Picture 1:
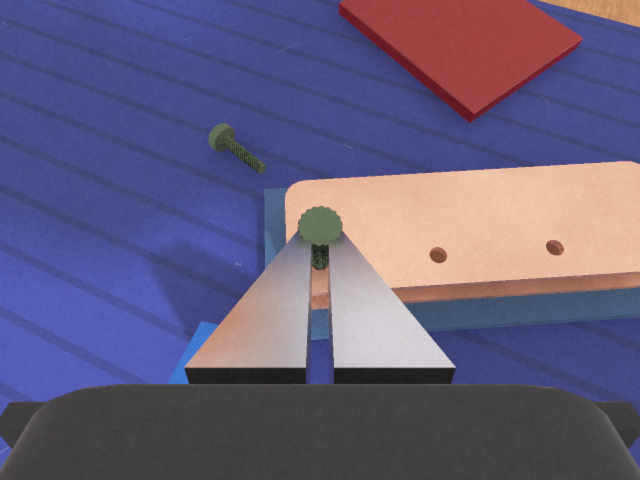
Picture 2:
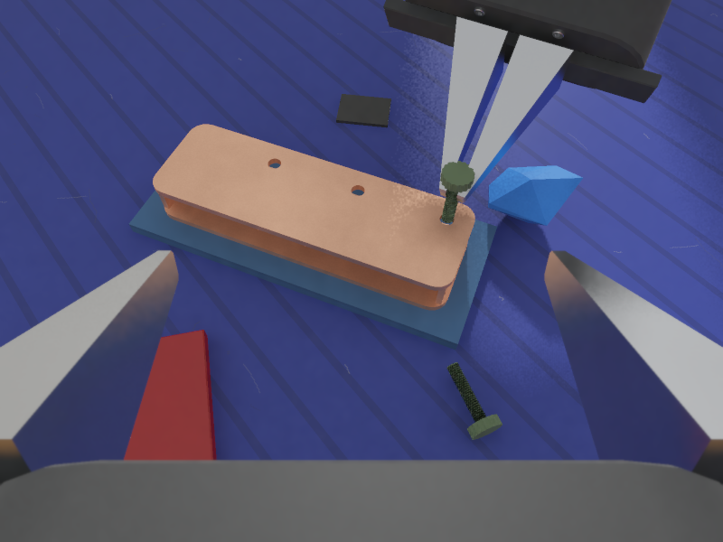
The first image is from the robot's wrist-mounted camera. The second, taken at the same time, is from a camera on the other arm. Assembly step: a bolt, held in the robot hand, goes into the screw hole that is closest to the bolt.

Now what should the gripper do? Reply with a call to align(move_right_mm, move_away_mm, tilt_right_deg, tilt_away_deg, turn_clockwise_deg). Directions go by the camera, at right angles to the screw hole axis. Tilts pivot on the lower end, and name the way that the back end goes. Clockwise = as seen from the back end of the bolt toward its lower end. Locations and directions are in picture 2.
align(-0.2, -0.4, 0, 0, 0)

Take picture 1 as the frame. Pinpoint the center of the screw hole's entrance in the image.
[320, 262]

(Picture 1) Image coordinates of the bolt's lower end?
[320, 263]

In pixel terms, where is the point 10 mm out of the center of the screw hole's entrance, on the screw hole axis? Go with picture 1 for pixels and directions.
[320, 252]

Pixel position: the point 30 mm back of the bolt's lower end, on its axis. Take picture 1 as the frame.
[320, 228]

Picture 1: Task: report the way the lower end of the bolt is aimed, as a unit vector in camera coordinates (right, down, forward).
[0.00, 0.42, 0.91]

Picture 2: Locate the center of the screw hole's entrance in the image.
[446, 219]

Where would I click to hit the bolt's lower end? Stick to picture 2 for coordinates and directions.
[447, 218]

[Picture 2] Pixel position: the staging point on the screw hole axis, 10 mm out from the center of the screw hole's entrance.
[450, 206]

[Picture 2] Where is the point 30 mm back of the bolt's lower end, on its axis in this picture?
[457, 176]

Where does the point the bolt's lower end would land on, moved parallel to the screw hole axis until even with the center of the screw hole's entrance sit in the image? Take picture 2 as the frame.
[447, 218]

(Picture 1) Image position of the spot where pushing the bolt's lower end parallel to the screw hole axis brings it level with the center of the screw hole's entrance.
[320, 263]
